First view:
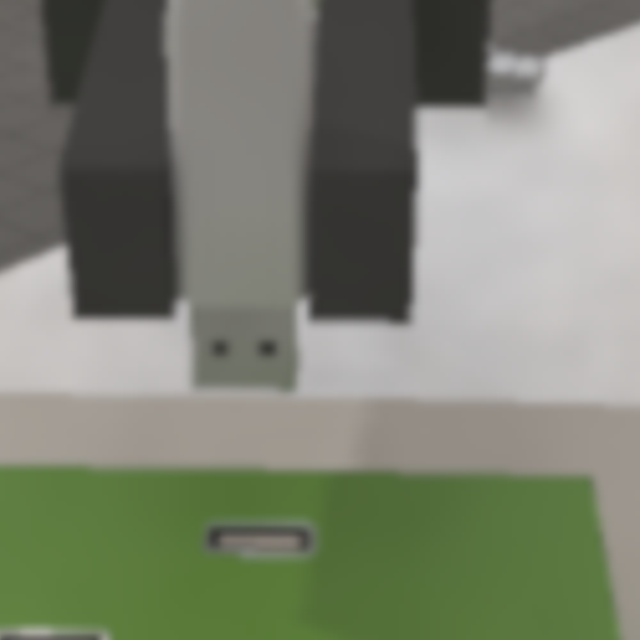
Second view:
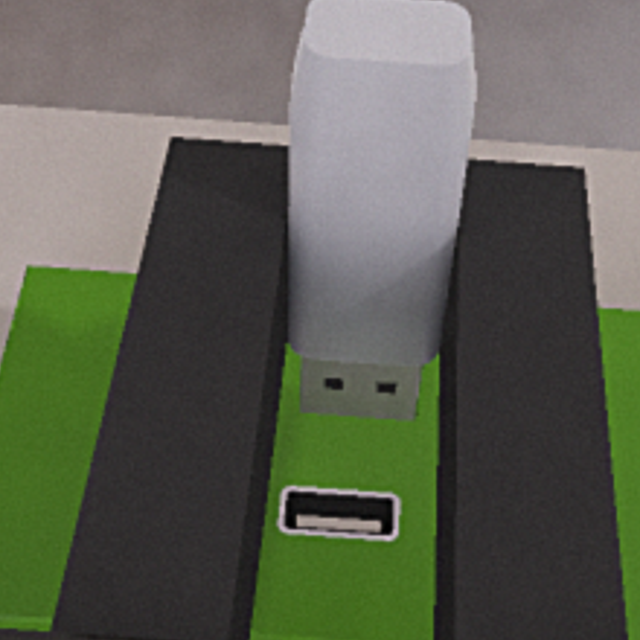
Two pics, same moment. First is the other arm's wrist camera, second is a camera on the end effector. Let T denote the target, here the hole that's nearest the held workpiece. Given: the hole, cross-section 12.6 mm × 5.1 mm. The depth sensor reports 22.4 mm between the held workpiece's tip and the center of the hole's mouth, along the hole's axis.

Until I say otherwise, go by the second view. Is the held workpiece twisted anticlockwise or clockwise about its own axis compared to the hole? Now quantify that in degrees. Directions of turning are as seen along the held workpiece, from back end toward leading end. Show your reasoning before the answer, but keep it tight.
Across its leading end, its midline runs from (300, 395) to (416, 404)
Matched to the hole, that would run from (300, 395) to (416, 404)
So it's rolled about 0°
Final answer: 0°
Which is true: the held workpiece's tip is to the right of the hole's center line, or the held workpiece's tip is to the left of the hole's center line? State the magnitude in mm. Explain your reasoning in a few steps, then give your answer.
Leading end at (358, 400), hole at (339, 513)
Gap along the axis ≈ 22.4 mm
Pushed straight in, it lands at (350, 512)
Its miss has a component of 11.1 px to the right
Scale that way ≈ 8.72 px/mm
Offset = 11.1 / 8.72 = 1.3 mm
Final answer: 1.3 mm right
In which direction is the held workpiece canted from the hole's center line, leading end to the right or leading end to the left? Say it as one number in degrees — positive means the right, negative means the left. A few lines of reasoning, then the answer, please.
Leading end at (358, 400)
50 mm back along its center line: (388, 29)
If it were straight, that would be at (386, 28)
The difference has a component of 2.2 px to the right
At about 12.89 px/mm, that's 2.2 / 12.89 = 0.2 mm
Its back end leans asin(0.2 / 50) = 0° that way
Final answer: 0
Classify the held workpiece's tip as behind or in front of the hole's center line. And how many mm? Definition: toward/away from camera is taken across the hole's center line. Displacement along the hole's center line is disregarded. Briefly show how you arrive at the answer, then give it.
The second view: leading end at (358, 400), hole at (339, 513)
The first view: leading end at (245, 381), hole at (259, 539)
Let g be the gap along the axis, d the offset away from the second view's camera, and s the offset to the right in the second view
s ≈ 1.3 mm
In the second view it looks 11.6 mm out along the axis: 0.51 g + 0.86 d - 0.01 s = 11.6
In the first view it looks 18.1 mm out along the axis: 0.81 g - 0.59 d + 0.03 s = 18.1
Solving: g = 22.4 mm, d = 0.2 mm
Final answer: 0.2 mm behind
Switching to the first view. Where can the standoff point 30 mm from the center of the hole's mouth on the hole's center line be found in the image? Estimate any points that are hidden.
(256, 323)
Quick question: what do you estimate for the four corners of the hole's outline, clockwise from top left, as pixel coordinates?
(209, 526), (310, 527), (309, 552), (206, 550)
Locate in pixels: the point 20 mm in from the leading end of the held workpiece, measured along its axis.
(242, 224)
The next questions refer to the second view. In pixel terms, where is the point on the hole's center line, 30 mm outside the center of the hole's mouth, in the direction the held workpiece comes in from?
(349, 356)
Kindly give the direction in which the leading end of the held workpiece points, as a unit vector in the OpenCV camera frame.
[-0.06, 0.65, 0.76]
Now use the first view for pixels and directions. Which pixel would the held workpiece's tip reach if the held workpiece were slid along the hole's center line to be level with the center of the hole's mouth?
(248, 539)
